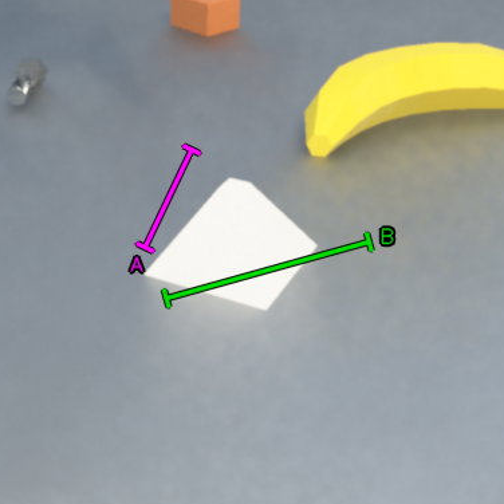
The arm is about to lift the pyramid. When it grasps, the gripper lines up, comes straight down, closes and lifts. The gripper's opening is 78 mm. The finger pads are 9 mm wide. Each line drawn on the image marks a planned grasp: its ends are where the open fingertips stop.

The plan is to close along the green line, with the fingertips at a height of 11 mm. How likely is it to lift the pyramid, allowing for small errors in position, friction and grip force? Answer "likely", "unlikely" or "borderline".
unlikely
